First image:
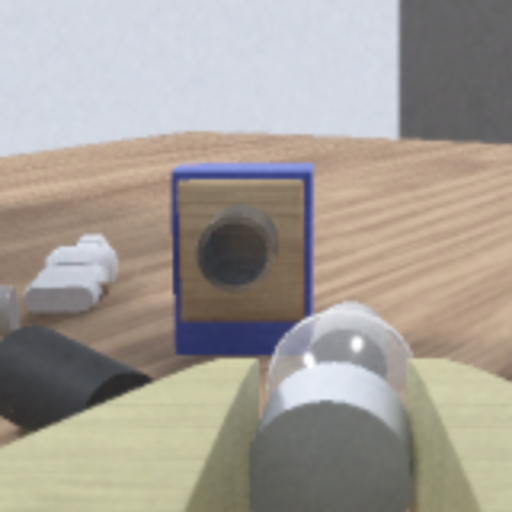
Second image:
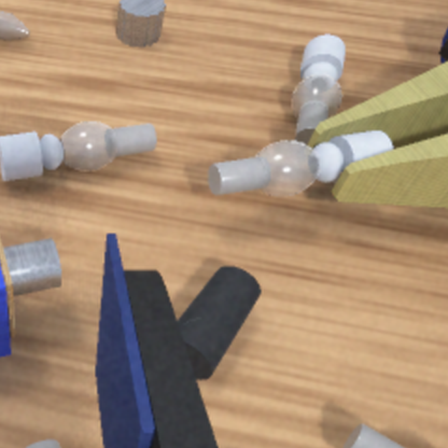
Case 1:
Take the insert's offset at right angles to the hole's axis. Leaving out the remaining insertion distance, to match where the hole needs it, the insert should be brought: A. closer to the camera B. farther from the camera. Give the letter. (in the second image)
A
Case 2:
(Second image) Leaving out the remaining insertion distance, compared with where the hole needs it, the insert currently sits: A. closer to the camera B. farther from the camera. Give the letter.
B
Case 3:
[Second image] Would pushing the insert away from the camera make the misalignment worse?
Yes
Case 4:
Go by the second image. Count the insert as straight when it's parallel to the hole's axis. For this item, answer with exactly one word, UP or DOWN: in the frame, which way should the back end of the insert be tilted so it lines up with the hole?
UP
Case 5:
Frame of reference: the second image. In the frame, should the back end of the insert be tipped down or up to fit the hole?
up
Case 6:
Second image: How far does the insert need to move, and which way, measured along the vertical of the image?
18 mm toward the bottom
